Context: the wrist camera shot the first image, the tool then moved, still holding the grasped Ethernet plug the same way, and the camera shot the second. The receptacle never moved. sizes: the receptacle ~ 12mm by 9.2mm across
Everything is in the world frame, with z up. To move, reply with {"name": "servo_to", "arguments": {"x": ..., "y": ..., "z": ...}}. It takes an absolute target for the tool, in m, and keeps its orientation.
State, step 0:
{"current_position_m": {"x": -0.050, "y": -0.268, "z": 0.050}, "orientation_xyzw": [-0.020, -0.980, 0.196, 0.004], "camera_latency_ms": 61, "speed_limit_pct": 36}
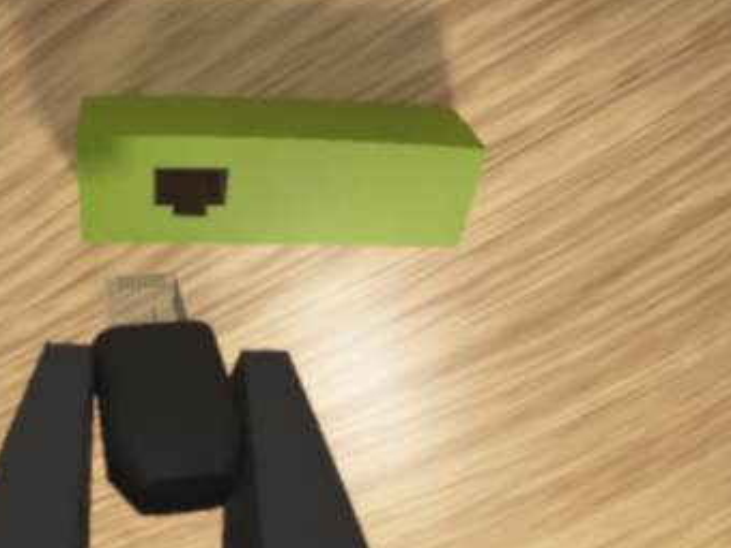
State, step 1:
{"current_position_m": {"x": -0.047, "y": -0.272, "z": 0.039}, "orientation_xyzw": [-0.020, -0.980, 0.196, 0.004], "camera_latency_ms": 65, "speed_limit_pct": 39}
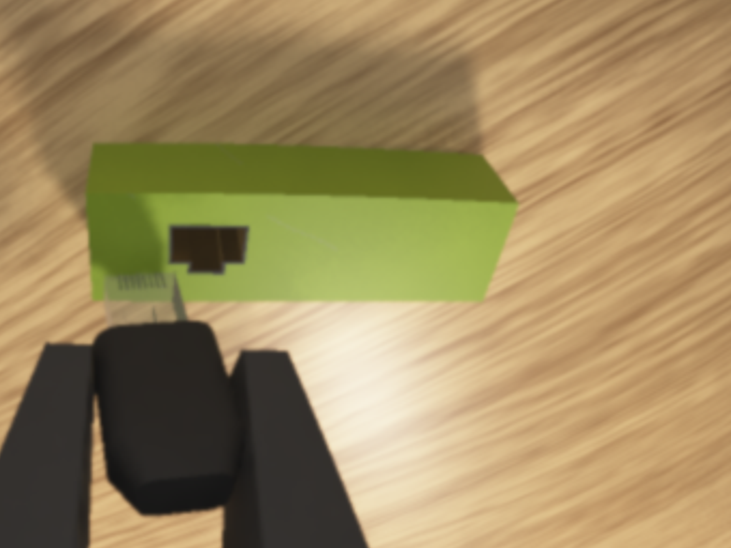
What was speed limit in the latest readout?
39%

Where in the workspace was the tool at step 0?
{"x": -0.050, "y": -0.268, "z": 0.050}
